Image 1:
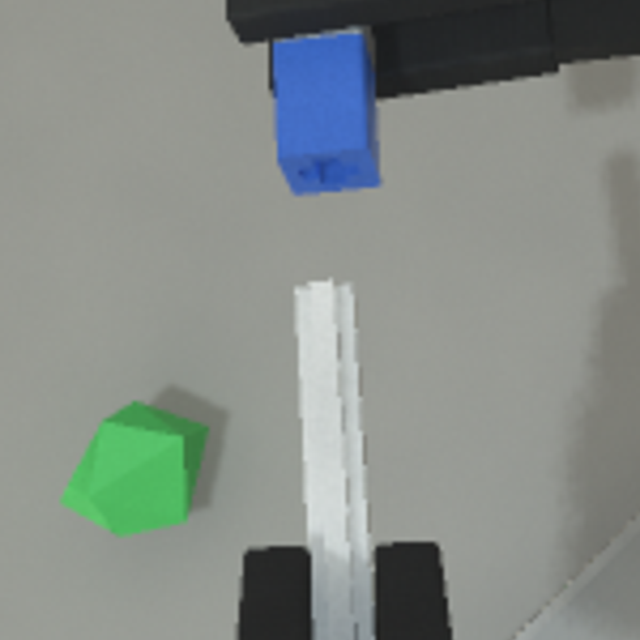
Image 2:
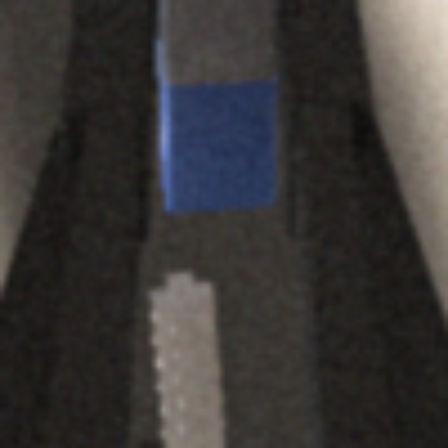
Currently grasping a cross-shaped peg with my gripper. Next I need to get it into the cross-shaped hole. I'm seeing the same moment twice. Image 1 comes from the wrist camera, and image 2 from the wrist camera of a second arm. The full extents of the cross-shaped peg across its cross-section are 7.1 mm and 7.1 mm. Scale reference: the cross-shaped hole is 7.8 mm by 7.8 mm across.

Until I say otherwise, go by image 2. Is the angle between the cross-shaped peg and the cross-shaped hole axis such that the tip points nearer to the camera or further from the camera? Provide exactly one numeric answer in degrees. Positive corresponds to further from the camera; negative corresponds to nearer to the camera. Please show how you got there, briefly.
Tip at (181, 295)
20 mm back along its center line: (192, 422)
If it were straight, that would be at (183, 422)
The difference has a component of 0.1 px further from the camera
At about 6.57 px/mm, that's 0.1 / 6.57 = 0.0 mm
Its rear end leans asin(0.0 / 20) = 0° that way
Answer: 0

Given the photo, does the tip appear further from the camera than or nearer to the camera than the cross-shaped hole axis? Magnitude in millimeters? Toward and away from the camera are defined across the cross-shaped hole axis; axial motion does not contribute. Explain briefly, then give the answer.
Image 2: tip at (181, 295), cross-shaped hole at (217, 173)
Image 1: tip at (325, 290), cross-shaped hole at (330, 172)
Let g be the gap along the axis, d the offset away from image 2's camera, and s the offset to the right in image 2
s ≈ -4.2 mm
In image 2 it looks 13.7 mm out along the axis: 0.77 g - 0.63 d - 0.01 s = 13.7
In image 1 it looks -1.3 mm across the axis (right is positive): -0.98 d + 0.21 s = -1.3
Solving: g = 18.1 mm, d = 0.4 mm
Answer: 0.4 mm further

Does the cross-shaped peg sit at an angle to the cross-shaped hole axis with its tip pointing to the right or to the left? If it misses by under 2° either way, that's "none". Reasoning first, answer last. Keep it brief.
Tip at (181, 295)
20 mm back along its center line: (192, 422)
If it were straight, that would be at (183, 422)
The difference has a component of 9.0 px to the right
At about 8.22 px/mm, that's 9.0 / 8.22 = 1.1 mm
Its rear end leans asin(1.1 / 20) = 3° that way, so its tip points to the left
Answer: left

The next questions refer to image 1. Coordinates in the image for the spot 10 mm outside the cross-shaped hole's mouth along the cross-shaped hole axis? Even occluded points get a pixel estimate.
(333, 242)

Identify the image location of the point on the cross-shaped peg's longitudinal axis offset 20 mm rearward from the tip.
(334, 447)

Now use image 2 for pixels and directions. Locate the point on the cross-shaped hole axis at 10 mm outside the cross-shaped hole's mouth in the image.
(217, 243)

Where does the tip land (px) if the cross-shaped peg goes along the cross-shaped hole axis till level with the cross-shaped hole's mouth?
(179, 171)

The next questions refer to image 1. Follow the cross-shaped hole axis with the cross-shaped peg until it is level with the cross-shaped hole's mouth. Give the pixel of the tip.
(319, 159)
